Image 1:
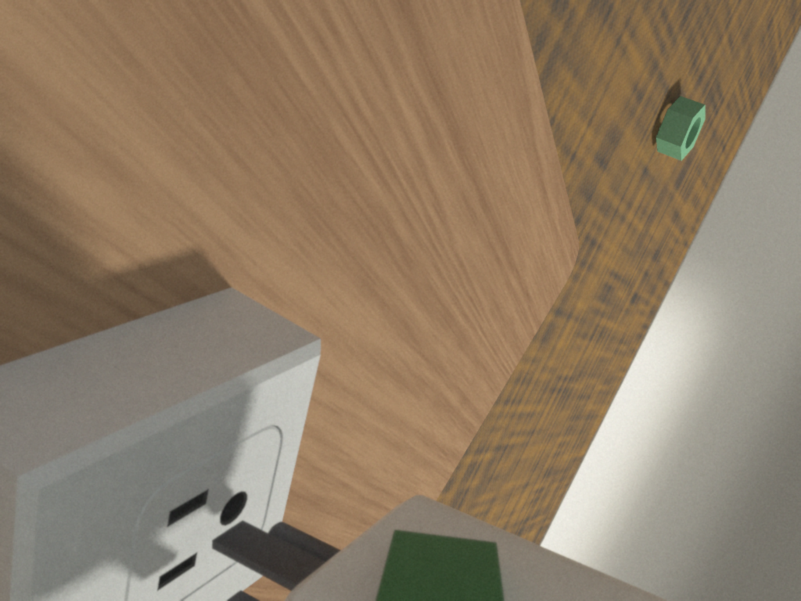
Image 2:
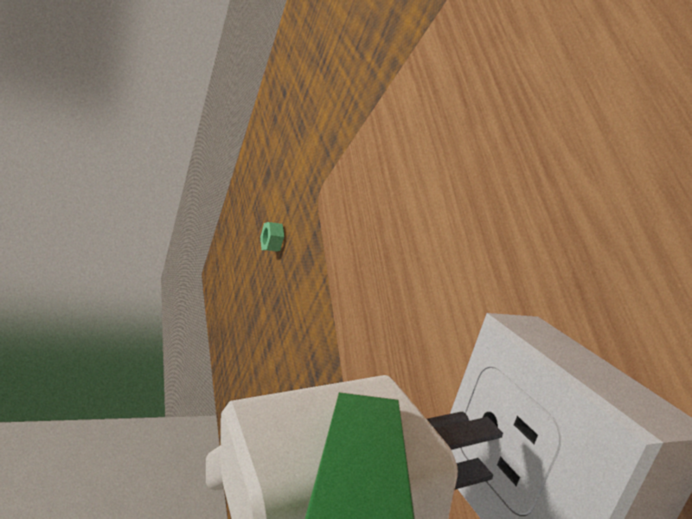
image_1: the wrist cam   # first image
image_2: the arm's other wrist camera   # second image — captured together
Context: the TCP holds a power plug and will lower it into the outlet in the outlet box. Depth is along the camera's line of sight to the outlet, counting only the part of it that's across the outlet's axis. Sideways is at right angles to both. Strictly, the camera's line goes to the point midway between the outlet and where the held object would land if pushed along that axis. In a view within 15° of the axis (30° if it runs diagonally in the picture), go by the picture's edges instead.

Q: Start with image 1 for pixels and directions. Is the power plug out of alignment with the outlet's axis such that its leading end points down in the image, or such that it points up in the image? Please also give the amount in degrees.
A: down, 7 deg

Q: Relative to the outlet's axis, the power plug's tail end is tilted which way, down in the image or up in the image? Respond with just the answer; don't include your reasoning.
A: up

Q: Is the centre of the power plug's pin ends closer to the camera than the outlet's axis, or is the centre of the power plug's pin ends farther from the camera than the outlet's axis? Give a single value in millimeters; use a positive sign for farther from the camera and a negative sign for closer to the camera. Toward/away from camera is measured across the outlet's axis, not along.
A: 1.2

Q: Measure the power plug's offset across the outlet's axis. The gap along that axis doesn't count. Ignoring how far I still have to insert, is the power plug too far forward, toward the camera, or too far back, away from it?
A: It's too far back.

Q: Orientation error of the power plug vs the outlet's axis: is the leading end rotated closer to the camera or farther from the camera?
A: farther
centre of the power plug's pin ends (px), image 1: (248, 552)
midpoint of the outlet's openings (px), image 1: (207, 524)
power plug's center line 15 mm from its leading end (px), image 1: (326, 593)
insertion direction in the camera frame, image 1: [-0.81, -0.42, 0.41]
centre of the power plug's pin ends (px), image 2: (478, 434)
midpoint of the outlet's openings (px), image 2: (503, 437)
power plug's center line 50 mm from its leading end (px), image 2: (290, 478)
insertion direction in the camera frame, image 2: [0.89, 0.10, 0.45]
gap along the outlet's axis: 8.0 mm
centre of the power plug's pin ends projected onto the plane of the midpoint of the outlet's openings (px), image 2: (502, 432)
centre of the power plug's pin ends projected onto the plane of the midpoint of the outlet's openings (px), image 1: (211, 525)

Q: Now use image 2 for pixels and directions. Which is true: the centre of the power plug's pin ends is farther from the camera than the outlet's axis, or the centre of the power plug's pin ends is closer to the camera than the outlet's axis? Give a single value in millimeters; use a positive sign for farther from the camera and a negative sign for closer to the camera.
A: 0.4
